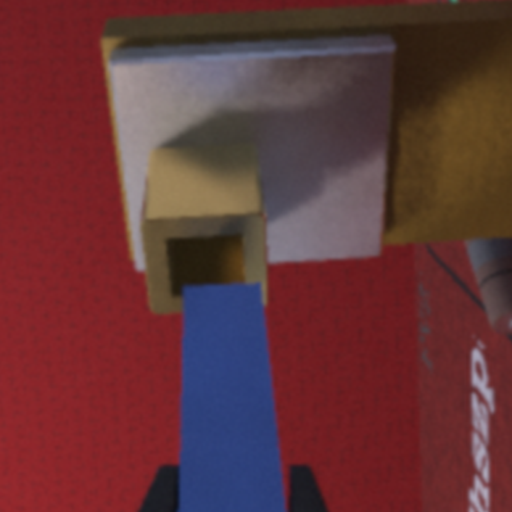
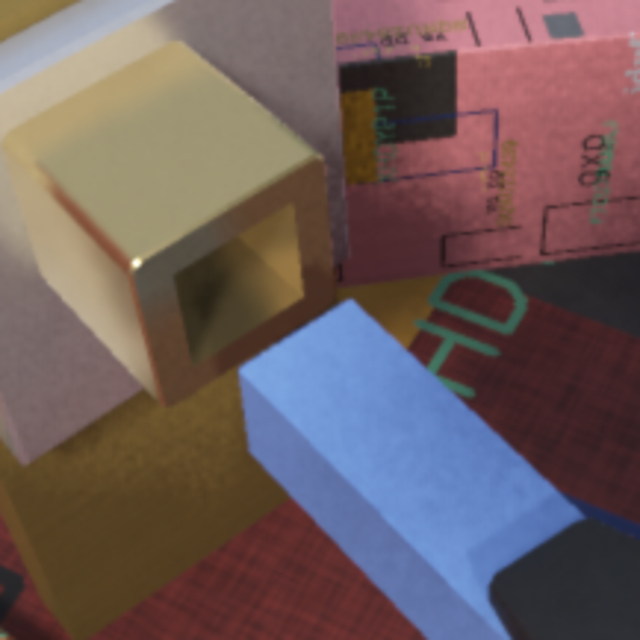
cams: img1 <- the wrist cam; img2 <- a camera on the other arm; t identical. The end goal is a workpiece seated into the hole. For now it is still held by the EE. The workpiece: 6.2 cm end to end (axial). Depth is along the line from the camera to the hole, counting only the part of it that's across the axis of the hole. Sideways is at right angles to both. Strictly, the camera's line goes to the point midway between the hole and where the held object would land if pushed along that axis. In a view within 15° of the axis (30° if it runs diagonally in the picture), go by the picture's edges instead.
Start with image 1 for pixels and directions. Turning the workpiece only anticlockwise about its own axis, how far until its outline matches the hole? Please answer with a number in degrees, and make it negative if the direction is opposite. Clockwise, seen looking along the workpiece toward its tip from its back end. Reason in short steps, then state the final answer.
Across its tip, its midline runs from (189, 312) to (256, 308)
Matched to the hole, that would run from (189, 313) to (256, 308)
So it's rolled about 1° clockwise
Answer: 1
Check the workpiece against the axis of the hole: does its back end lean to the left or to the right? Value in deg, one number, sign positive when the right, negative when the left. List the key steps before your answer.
Tip at (223, 310)
30 mm back along its center line: (228, 441)
If it were straight, that would be at (227, 441)
The difference has a component of 1.6 px to the right
At about 6.09 px/mm, that's 1.6 / 6.09 = 0.3 mm
Its back end leans asin(0.3 / 30) = 1° that way, so its tip points to the left
Answer: 1
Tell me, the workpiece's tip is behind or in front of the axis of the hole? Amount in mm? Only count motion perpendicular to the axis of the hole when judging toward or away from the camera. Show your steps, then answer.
Image 1: tip at (223, 310), hole at (206, 266)
Image 2: tip at (294, 372), hole at (241, 286)
Let g be the gap along the axis, d the offset away from image 1's camera, and s the offset to the right in image 1
s ≈ 3.3 mm
In image 1 it looks 8.7 mm out along the axis: 0.65 g + 0.76 d - 0.01 s = 8.7
In image 2 it looks 10.8 mm out along the axis: 0.82 g - 0.25 d + 0.52 s = 10.8
Solving: g = 11.6 mm, d = 1.6 mm
Answer: behind, 1.6 mm
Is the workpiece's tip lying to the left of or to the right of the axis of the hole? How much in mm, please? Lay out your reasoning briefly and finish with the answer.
Tip at (223, 310), hole at (206, 266)
Gap along the axis ≈ 11.6 mm
Pushed straight in, it lands at (222, 271)
Its miss has a component of 15.5 px to the right
Scale that way ≈ 4.71 px/mm
Offset = 15.5 / 4.71 = 3.3 mm
Answer: right, 3.3 mm
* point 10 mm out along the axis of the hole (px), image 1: (206, 299)
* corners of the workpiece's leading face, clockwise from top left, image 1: (188, 286), (256, 283), (256, 333), (191, 337)
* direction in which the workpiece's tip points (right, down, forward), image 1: [-0.07, -0.47, 0.88]
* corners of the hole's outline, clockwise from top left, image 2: (172, 275), (293, 202), (303, 296), (192, 367)
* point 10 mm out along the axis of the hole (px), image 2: (295, 338)
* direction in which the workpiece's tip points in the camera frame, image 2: [-0.63, -0.65, 0.42]
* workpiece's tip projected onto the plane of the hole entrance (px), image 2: (232, 312)
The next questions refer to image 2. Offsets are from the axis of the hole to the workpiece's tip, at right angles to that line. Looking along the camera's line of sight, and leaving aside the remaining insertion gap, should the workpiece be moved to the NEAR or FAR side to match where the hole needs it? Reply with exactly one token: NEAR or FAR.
NEAR
